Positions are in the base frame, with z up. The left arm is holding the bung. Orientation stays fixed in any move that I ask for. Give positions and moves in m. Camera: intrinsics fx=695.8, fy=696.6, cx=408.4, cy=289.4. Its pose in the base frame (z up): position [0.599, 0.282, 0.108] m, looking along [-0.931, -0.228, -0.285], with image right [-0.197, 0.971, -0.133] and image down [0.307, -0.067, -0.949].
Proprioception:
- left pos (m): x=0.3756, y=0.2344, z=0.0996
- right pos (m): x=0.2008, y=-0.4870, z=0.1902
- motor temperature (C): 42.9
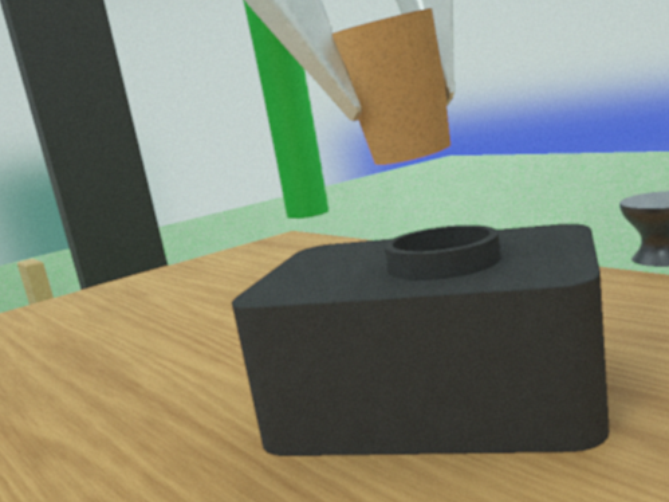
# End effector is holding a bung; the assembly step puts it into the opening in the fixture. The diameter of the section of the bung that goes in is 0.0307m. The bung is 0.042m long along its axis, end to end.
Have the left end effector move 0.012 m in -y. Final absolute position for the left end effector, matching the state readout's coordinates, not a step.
x=0.3756, y=0.2224, z=0.0996
